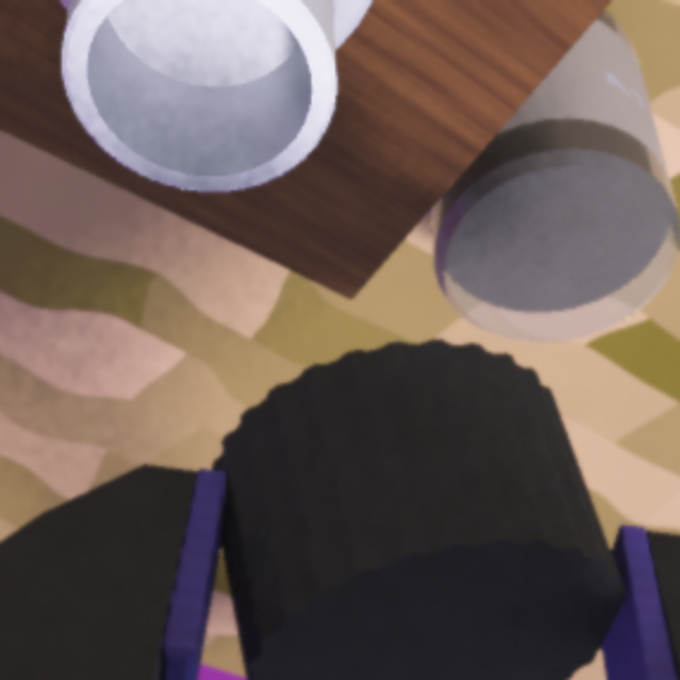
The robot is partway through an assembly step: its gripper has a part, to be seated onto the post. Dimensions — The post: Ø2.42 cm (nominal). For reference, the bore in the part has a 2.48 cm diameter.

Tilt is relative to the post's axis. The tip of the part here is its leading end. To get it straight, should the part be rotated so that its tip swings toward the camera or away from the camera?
Away from the camera

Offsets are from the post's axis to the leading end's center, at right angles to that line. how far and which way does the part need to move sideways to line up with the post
16 mm left

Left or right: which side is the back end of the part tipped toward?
Right

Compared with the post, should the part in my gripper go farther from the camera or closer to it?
It should go closer to the camera.
